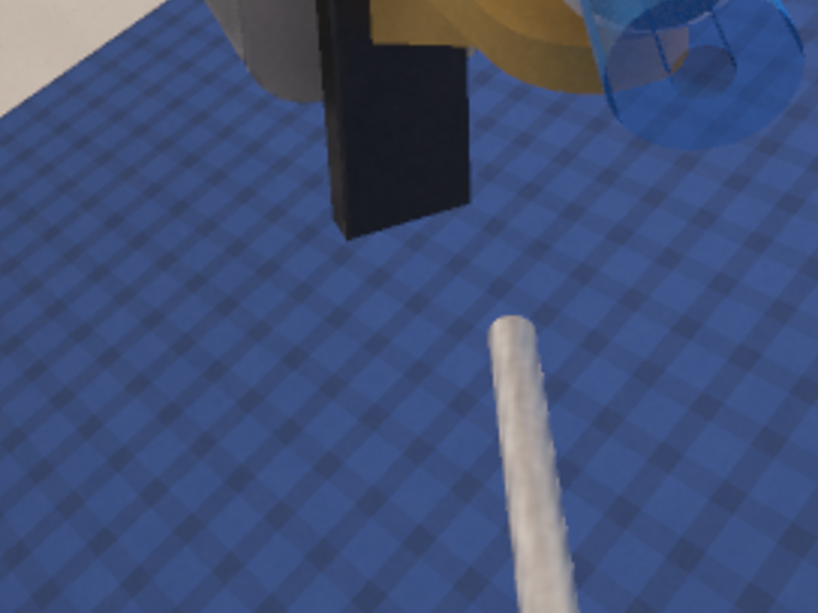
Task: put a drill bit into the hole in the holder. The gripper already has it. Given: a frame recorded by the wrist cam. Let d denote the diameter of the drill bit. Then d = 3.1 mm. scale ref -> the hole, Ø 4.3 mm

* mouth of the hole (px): (703, 72)
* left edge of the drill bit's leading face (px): (488, 334)
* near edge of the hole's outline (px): (698, 46)
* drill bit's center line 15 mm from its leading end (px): (538, 531)
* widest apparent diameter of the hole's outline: 68 px
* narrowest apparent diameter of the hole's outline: 52 px
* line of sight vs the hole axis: 39.5°
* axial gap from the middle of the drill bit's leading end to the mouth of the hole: 6.3 mm
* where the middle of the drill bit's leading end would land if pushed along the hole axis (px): (501, 259)

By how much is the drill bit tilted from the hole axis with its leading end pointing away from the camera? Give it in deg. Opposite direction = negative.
3.9

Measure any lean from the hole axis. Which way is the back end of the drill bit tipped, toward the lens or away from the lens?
Toward the lens

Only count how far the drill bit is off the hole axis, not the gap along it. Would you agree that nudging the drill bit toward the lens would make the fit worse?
No

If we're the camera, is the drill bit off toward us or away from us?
away from us
